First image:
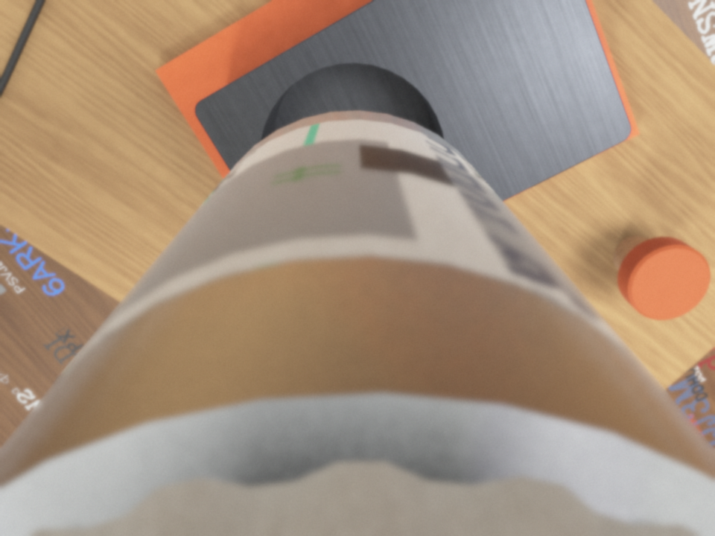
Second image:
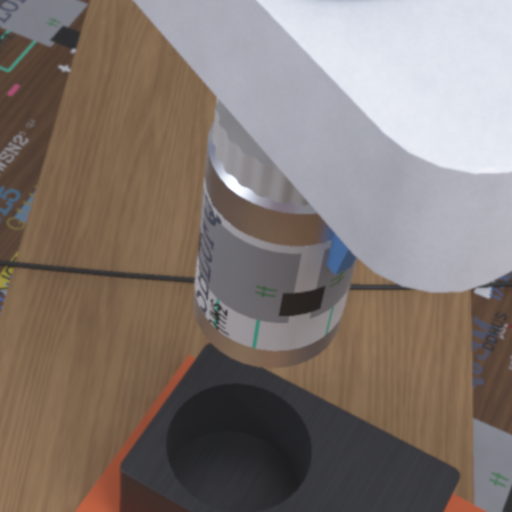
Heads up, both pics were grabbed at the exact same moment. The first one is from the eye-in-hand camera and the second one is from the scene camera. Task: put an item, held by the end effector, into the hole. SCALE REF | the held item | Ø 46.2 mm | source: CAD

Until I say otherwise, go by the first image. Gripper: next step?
It's lined up and straight, so push it straight in.
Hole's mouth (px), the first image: (352, 160)
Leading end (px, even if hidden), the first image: (353, 257)
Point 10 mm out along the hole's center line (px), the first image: (352, 168)
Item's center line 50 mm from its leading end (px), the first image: (355, 471)
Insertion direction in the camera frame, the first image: [-0.01, -0.37, 0.93]
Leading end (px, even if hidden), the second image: (266, 309)
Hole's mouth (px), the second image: (239, 445)
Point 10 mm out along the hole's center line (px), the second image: (241, 432)
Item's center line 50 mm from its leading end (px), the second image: (284, 205)
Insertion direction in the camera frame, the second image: [-0.04, 0.62, 0.78]
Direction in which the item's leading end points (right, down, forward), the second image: [-0.04, 0.62, 0.78]
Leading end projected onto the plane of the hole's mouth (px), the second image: (243, 443)
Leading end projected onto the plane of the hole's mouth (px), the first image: (352, 153)
